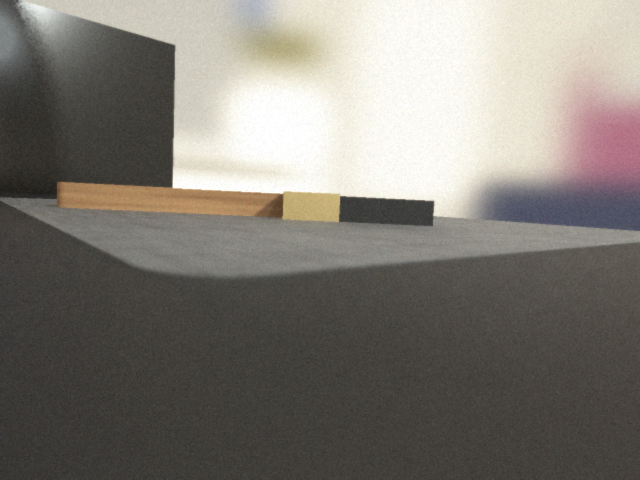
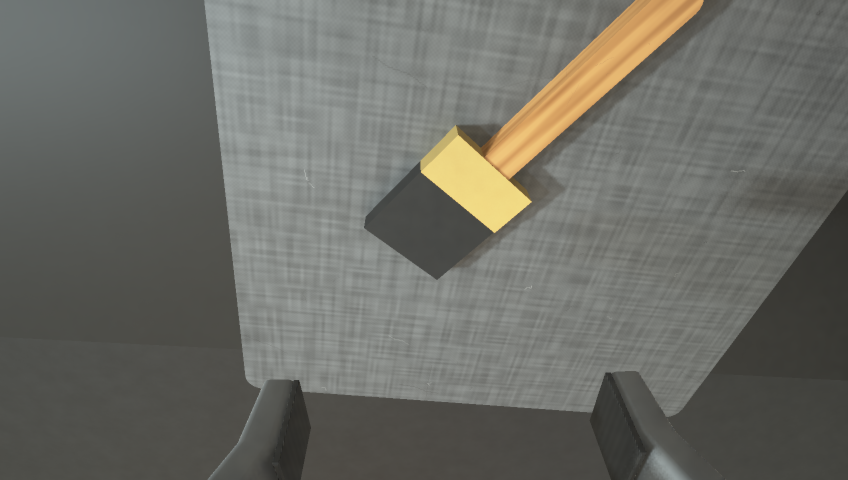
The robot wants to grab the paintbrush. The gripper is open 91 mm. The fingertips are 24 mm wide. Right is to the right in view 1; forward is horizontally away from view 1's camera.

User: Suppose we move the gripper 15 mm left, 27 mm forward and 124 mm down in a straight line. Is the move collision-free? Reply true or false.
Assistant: false
